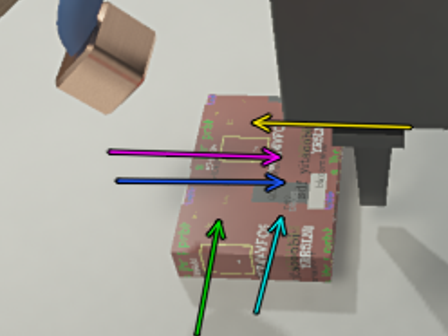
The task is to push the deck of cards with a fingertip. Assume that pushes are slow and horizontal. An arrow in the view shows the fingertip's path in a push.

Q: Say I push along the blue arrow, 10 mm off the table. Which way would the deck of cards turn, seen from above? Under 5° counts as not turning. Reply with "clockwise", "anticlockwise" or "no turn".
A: no turn
